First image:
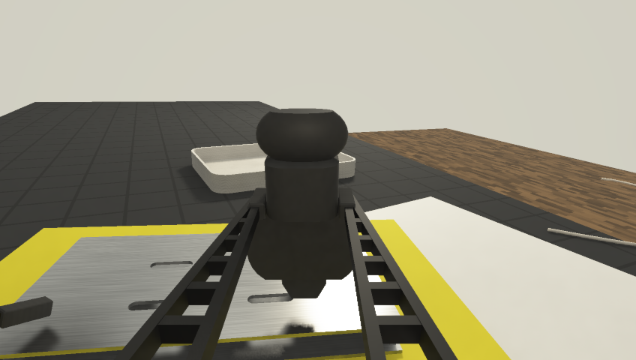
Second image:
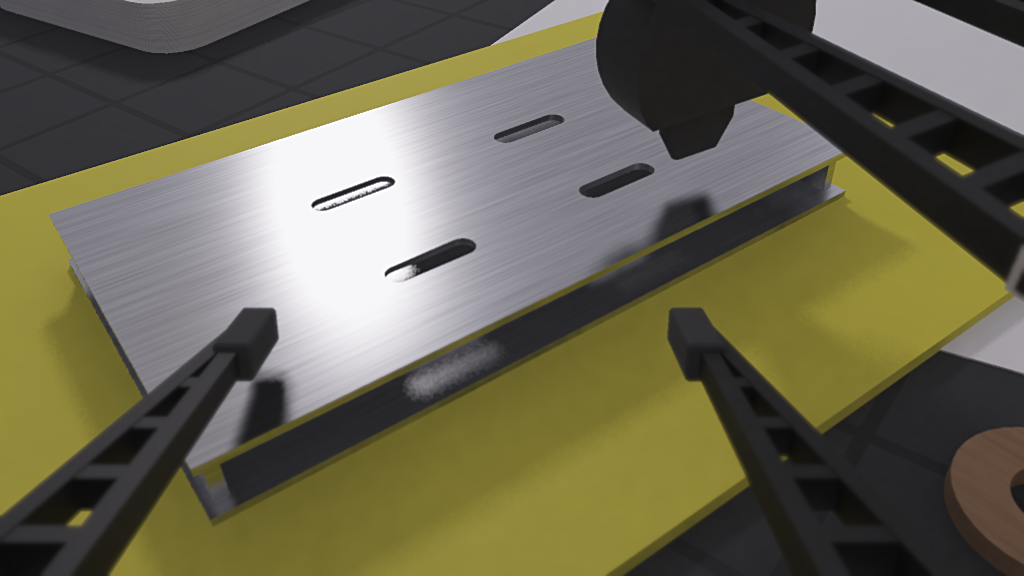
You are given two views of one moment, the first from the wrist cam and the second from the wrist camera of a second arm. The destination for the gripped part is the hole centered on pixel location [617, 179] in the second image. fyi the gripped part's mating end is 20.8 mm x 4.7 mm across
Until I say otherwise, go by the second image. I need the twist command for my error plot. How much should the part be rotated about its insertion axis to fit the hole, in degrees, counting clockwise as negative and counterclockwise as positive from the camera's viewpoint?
8°
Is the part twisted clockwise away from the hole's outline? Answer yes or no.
Yes
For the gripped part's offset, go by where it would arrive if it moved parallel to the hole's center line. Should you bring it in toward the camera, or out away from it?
In toward the camera
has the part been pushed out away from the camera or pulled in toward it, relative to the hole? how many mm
pushed out away from the camera, 4.1 mm
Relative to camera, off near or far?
Far
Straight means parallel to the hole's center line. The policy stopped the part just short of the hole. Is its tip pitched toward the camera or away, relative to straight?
Its tip is pitched away from the camera.
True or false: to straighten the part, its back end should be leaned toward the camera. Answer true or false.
false
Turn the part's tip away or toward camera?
toward
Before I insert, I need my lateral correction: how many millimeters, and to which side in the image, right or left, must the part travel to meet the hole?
18.0 mm, left
